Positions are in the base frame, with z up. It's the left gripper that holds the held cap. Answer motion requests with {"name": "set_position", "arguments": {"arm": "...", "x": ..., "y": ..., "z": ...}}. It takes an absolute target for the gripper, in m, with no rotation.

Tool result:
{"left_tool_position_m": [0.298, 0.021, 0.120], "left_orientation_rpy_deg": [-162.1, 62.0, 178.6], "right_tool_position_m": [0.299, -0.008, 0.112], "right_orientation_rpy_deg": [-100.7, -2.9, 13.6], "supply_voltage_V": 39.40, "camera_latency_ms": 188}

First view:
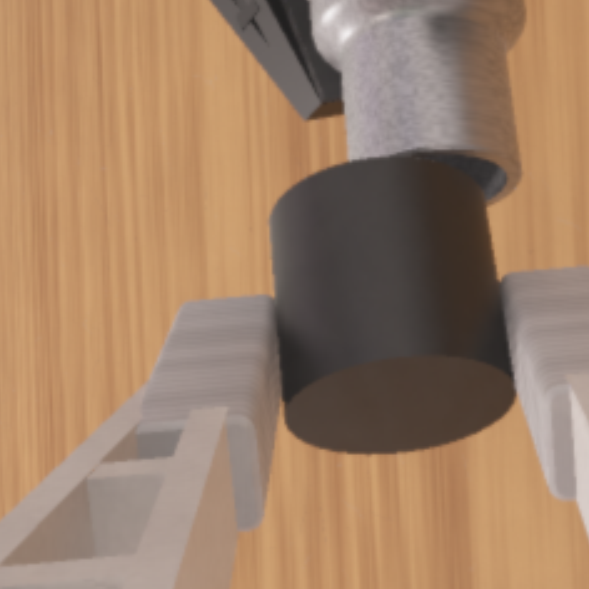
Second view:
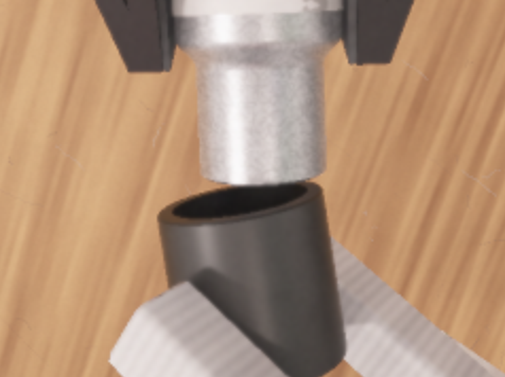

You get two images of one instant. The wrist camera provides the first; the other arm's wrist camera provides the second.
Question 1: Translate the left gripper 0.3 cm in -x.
{"name": "set_position", "arguments": {"arm": "left", "x": 0.295, "y": 0.021, "z": 0.120}}
